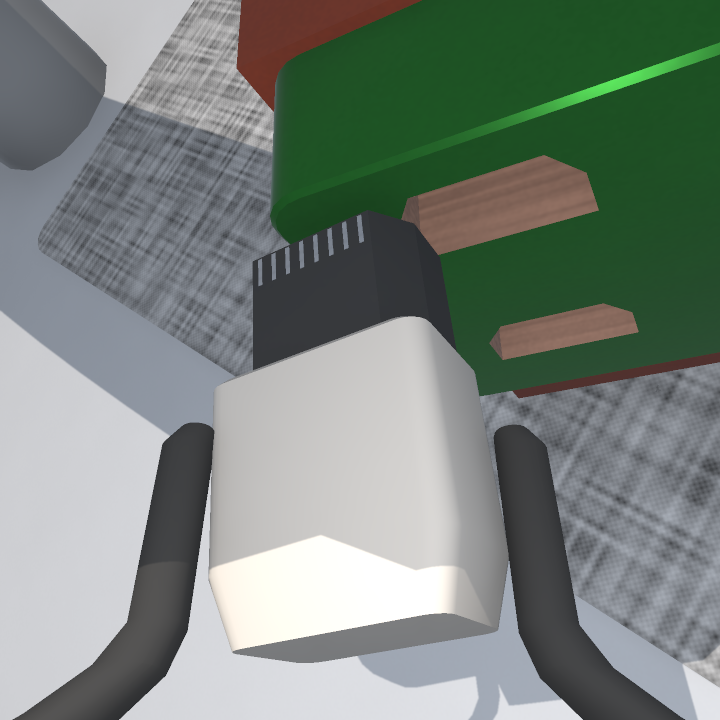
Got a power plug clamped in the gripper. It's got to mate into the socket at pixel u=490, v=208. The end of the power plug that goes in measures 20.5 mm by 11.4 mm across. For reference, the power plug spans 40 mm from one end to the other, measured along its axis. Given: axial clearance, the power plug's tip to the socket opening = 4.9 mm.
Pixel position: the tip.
[335, 262]
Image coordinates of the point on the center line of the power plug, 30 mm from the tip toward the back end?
[356, 525]
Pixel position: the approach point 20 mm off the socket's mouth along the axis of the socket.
[509, 374]
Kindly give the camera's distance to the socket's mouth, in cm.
8.1 cm
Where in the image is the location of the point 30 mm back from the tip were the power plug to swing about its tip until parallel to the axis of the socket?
[337, 535]
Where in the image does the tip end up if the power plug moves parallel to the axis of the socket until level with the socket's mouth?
[335, 225]
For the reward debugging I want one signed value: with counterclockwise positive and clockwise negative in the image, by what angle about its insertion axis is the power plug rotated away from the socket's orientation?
2°
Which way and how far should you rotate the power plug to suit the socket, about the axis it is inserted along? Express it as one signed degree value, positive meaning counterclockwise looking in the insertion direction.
-2°
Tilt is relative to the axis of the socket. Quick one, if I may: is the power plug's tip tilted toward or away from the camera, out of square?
Away
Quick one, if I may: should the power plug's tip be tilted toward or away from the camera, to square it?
Toward
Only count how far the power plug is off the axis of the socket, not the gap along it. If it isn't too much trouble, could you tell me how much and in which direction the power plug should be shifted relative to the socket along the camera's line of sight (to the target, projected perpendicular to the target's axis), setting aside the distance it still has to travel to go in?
1.0 mm toward the camera
